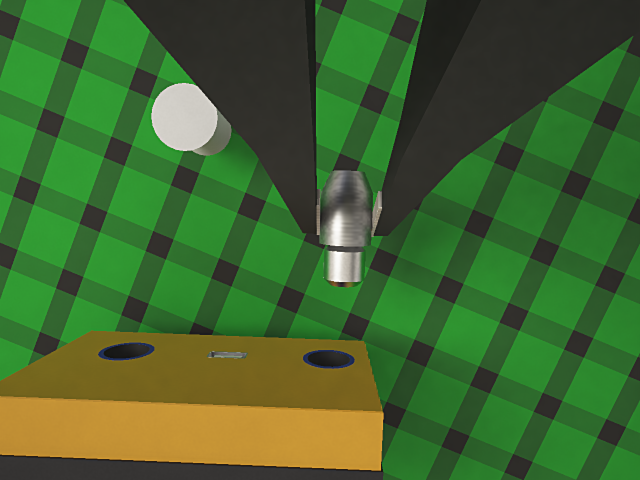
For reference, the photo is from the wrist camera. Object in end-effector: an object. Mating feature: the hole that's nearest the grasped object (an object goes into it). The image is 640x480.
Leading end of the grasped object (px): (343,284)
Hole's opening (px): (328,358)
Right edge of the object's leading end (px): (357,285)
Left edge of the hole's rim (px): (307,357)
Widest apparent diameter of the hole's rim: 43 px
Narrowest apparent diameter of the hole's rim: 15 px
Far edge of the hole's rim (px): (329,351)
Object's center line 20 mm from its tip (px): (345,226)
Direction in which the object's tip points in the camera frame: [-0.03, 1.00, 0.09]
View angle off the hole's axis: 69.7 degrees
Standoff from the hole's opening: 25.6 mm
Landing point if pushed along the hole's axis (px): (340,357)
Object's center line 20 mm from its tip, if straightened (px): (345,226)

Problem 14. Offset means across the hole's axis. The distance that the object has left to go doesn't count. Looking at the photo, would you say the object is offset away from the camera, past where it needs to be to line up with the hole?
Yes

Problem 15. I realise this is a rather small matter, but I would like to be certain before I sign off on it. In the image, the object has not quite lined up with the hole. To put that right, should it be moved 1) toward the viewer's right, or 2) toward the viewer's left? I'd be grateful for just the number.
2
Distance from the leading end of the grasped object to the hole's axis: 4.6 mm
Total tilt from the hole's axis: 0.0 degrees
